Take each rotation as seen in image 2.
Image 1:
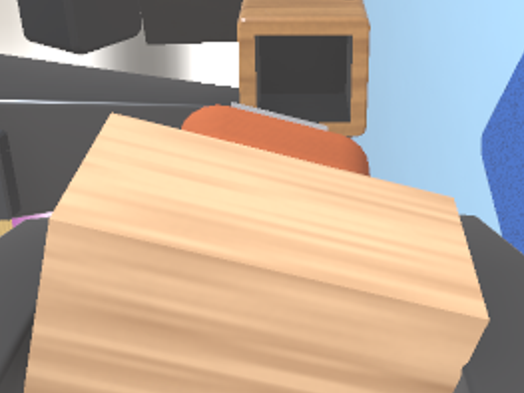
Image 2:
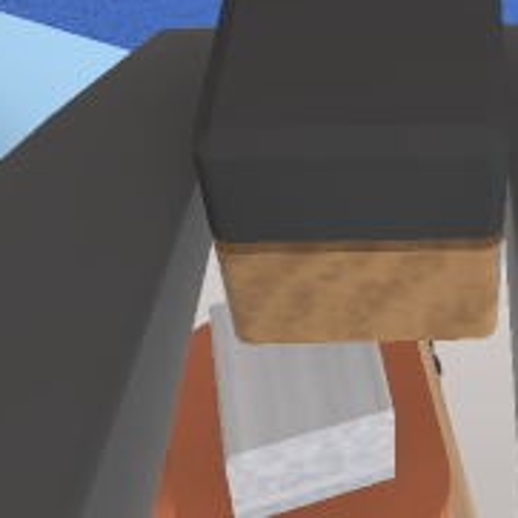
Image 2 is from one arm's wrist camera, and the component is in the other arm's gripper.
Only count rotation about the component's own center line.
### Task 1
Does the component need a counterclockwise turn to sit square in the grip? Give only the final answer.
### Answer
no
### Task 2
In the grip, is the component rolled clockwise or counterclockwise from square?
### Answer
counterclockwise
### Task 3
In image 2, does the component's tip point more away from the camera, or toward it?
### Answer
toward
